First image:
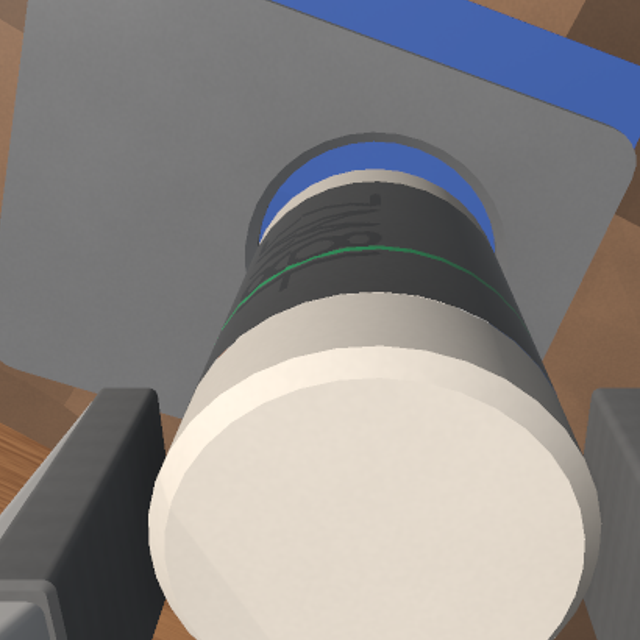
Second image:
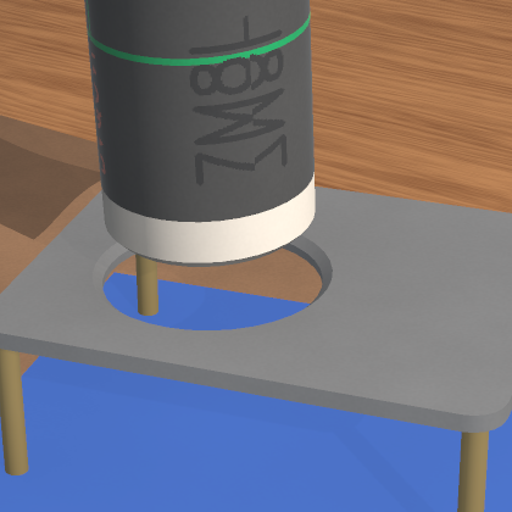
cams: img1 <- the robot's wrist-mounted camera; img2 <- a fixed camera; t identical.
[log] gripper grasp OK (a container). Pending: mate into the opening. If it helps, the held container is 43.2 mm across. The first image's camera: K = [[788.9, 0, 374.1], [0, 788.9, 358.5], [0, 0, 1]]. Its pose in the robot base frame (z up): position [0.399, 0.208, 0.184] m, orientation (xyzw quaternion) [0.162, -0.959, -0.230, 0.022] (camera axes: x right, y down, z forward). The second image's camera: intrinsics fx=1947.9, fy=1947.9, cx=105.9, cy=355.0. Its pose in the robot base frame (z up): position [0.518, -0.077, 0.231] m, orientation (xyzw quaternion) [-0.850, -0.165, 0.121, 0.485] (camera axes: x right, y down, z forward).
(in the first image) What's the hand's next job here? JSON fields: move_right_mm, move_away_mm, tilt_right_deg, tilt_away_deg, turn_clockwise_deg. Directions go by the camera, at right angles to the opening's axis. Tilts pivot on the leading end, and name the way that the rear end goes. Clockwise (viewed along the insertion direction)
{"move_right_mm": -0.2, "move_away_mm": 0.0, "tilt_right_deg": -2, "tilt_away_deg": 1, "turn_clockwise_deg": 0}
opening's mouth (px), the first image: (375, 266)
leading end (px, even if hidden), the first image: (374, 288)
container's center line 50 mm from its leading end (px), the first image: (374, 435)
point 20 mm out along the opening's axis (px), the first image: (372, 307)
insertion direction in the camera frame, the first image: [0.03, -0.45, 0.89]
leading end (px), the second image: (210, 221)
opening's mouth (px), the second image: (212, 271)
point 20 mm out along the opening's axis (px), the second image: (210, 184)
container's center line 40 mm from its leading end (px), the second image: (199, 38)
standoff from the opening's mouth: 11.7 mm
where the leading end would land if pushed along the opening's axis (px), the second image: (211, 271)
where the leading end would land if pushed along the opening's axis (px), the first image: (376, 266)
